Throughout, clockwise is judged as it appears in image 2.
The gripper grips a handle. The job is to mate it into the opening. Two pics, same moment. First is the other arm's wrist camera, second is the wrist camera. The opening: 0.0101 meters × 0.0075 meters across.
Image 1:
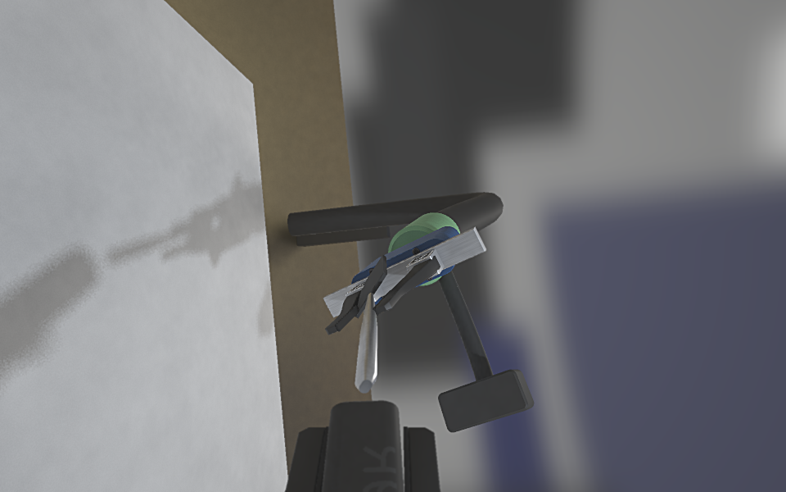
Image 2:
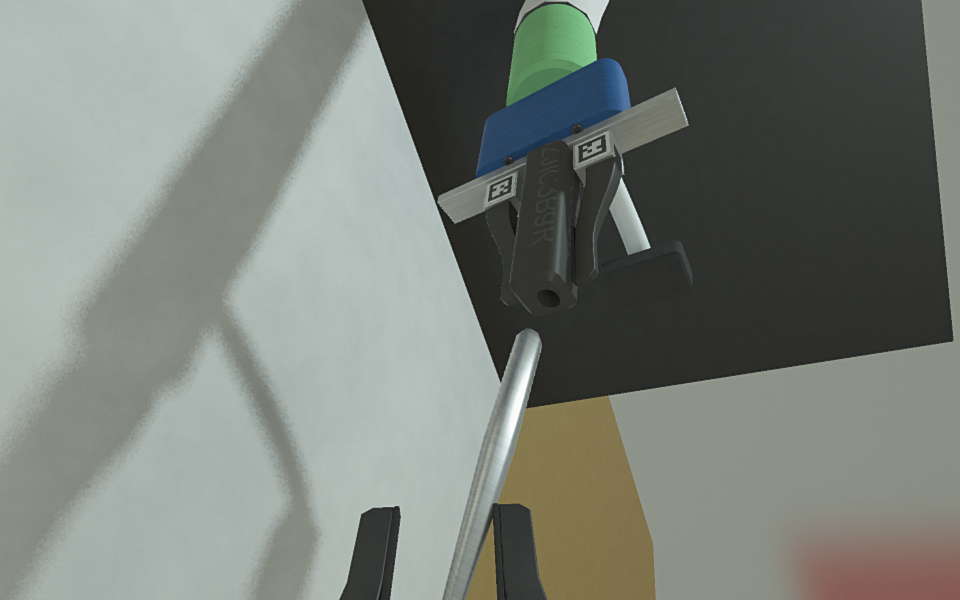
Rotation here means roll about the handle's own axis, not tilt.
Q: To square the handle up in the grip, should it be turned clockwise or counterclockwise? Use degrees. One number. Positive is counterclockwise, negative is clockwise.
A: +27.7
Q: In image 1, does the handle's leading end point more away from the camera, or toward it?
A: toward
